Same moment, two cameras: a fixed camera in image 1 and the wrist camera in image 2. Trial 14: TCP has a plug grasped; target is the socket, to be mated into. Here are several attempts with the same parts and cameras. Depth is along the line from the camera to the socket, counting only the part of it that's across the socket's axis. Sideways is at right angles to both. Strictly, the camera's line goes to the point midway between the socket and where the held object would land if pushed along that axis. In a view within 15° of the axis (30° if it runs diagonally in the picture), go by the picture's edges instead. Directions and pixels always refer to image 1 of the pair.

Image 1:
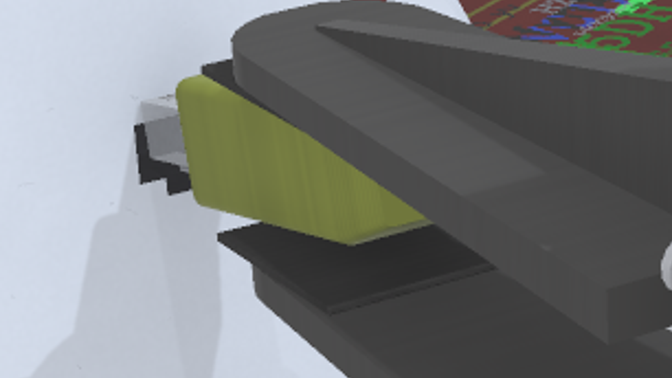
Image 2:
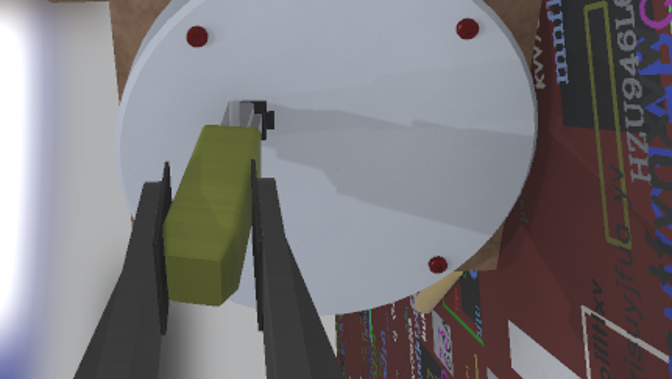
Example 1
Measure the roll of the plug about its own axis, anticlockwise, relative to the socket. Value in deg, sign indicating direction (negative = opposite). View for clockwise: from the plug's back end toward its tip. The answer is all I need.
0

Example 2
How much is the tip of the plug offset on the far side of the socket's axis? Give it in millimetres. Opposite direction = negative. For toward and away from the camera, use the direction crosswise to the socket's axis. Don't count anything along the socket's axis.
-1

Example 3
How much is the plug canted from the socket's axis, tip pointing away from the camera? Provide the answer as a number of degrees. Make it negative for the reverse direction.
8

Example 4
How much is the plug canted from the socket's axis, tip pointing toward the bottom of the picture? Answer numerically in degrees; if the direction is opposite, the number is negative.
8

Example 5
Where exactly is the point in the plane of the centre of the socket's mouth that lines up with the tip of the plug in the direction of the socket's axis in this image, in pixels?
(187, 116)

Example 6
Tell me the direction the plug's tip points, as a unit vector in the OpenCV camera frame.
[-0.48, -0.17, 0.86]

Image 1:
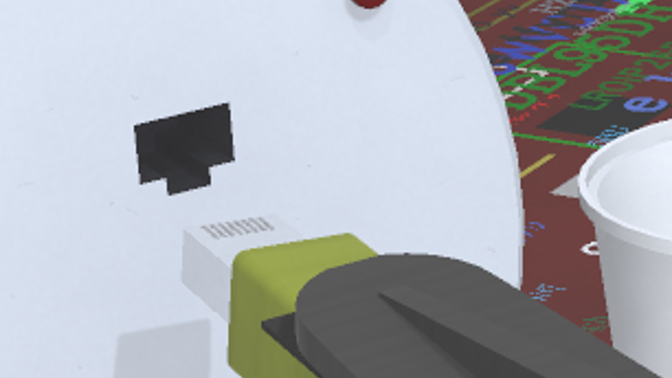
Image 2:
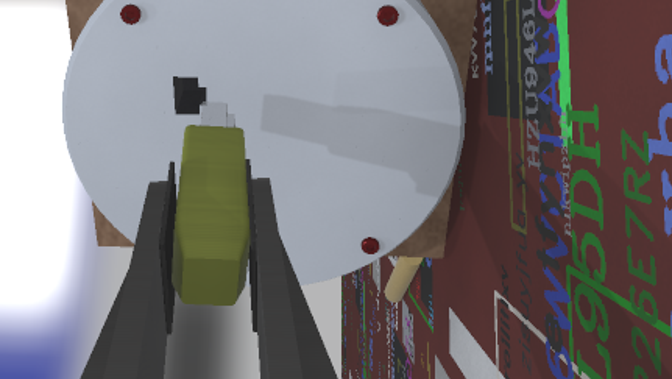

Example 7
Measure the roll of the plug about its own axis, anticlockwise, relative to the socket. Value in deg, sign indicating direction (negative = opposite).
-6

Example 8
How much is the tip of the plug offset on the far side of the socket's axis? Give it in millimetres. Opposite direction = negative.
5

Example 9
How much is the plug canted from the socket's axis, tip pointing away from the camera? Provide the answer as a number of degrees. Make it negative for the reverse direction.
-3

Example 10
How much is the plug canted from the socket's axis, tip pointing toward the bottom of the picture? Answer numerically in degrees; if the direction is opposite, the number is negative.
-4

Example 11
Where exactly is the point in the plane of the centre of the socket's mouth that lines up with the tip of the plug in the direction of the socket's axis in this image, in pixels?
(183, 218)

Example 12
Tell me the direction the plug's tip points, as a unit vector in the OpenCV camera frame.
[-0.51, -0.42, 0.75]

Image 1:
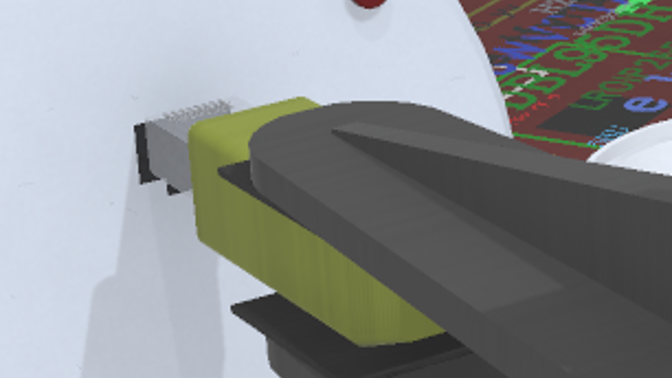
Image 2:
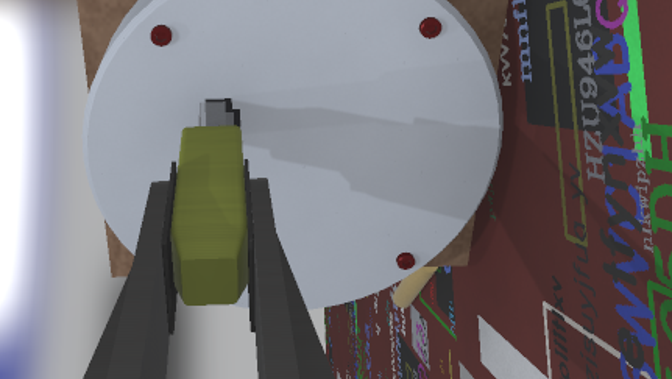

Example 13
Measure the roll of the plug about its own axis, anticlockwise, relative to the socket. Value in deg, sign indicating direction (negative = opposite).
0

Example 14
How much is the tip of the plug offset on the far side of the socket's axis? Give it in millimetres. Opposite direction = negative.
-1

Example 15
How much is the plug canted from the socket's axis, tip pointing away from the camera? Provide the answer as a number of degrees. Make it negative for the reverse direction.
0

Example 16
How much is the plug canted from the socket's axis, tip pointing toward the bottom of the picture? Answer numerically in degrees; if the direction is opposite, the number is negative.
0

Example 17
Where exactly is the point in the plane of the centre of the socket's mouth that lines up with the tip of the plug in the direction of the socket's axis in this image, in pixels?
(186, 129)

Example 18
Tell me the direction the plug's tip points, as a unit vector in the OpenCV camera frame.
[-0.52, -0.34, 0.79]

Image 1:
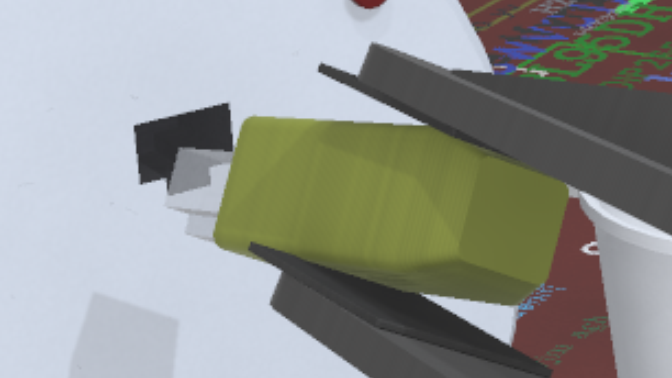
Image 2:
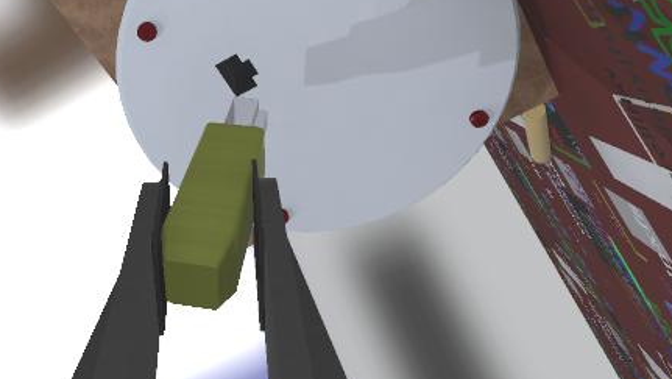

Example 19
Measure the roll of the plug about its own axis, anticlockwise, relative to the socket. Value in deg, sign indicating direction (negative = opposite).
-30

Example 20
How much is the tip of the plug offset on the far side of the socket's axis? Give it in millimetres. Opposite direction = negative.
-3

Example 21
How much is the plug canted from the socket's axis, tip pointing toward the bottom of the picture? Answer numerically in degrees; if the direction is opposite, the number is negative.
13

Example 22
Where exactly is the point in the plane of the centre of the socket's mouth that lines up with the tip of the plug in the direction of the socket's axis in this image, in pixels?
(151, 151)

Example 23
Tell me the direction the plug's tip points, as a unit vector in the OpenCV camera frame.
[-0.56, -0.11, 0.82]

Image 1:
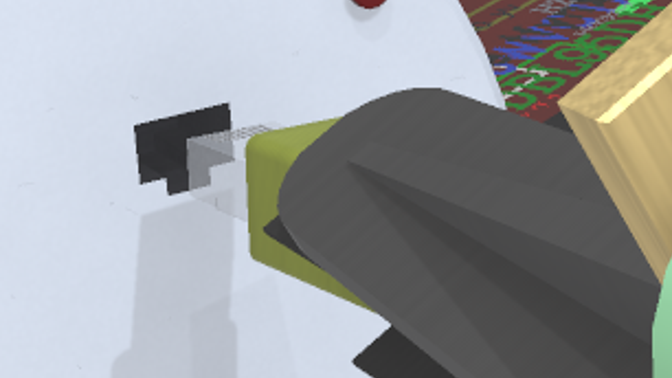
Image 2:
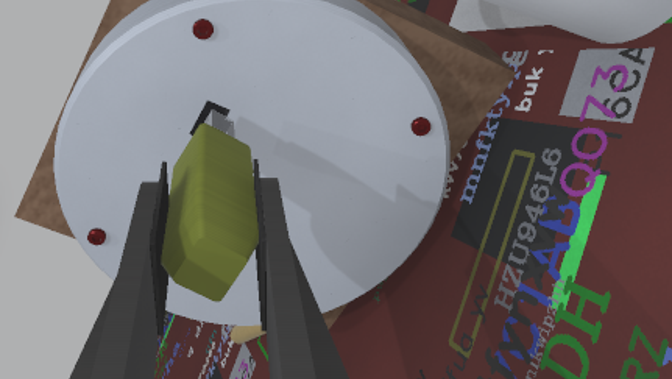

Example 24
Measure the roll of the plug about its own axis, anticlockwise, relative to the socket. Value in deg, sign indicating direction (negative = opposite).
-4

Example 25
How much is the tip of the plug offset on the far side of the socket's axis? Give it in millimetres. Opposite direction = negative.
1

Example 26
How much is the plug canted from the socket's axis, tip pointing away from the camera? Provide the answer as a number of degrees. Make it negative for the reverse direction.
-3

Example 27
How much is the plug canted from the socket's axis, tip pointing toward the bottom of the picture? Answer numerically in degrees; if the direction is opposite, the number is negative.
5

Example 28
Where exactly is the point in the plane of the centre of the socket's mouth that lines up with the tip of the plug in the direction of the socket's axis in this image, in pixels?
(200, 139)

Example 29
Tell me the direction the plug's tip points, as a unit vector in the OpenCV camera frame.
[-0.59, -0.27, 0.76]
